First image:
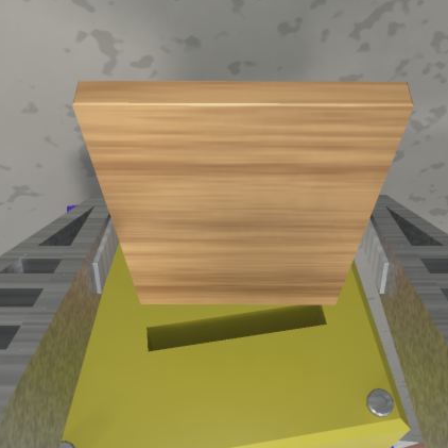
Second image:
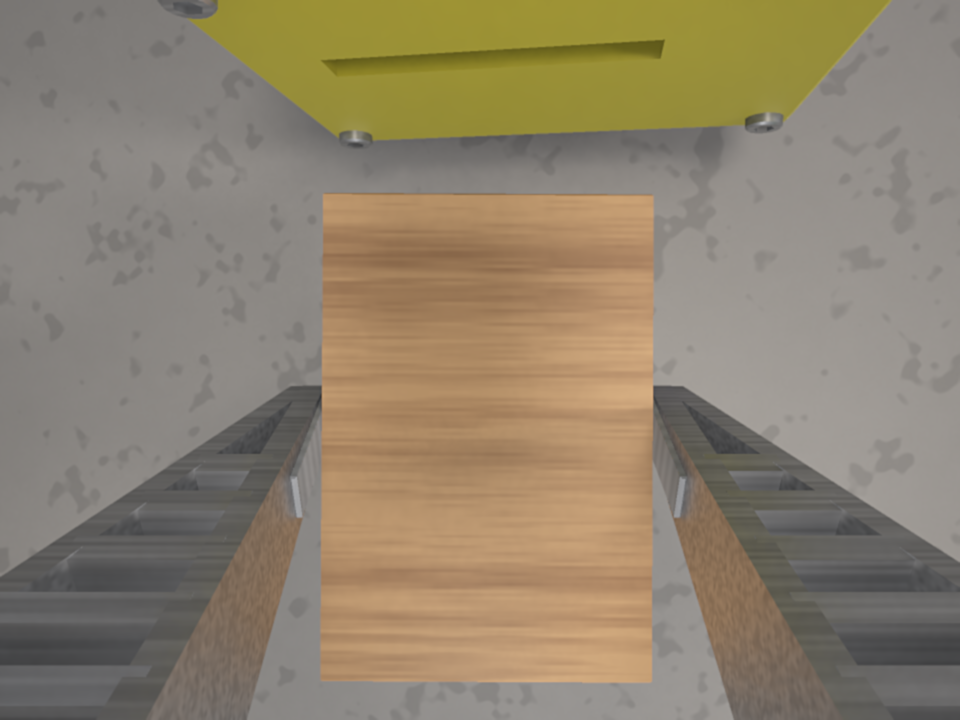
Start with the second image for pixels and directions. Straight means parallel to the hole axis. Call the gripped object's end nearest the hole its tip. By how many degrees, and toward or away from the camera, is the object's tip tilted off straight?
2 degrees, away from the camera.
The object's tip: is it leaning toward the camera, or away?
away
